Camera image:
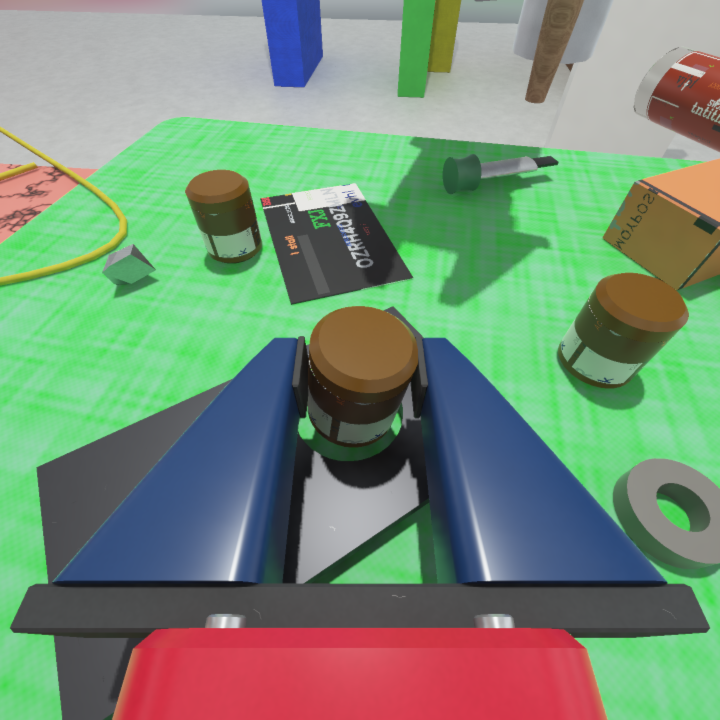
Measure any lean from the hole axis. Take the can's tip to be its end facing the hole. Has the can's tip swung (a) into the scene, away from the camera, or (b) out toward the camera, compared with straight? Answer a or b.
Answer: a
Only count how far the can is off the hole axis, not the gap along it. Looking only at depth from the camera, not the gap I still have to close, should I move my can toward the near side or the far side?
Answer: Toward the far side.
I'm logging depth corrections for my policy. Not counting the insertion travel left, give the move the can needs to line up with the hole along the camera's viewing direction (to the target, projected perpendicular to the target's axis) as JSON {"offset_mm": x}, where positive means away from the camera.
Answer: {"offset_mm": 2.3}
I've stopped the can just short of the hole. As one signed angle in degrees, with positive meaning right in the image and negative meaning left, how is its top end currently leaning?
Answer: 7.3°
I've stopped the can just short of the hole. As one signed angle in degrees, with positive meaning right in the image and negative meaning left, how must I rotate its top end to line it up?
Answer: -7.3°
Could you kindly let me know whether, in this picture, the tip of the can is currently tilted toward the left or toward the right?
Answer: The tip is tilted toward the left.
